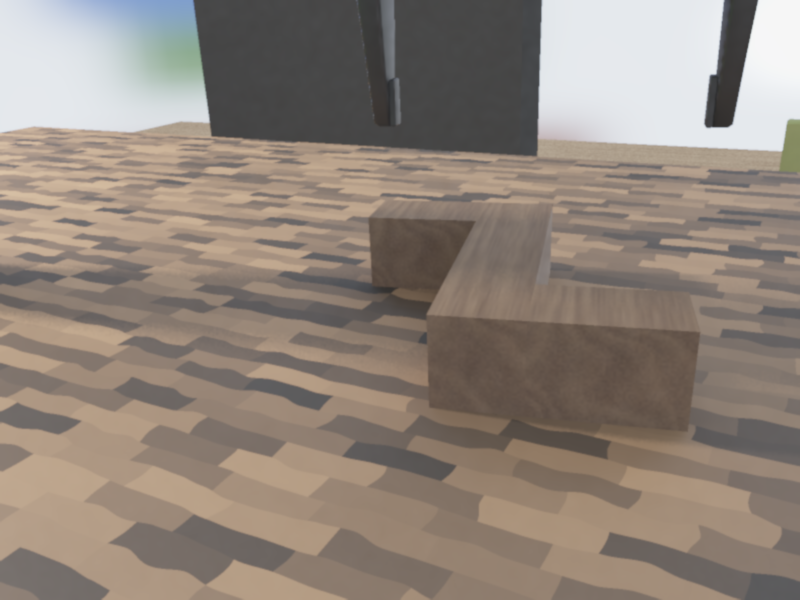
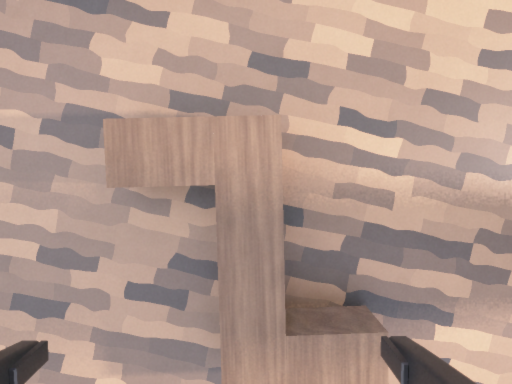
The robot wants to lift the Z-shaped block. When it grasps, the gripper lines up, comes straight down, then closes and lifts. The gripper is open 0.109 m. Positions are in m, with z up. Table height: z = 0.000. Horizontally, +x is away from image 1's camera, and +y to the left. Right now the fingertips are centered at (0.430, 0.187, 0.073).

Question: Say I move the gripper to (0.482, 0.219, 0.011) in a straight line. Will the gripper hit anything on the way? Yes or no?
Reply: No
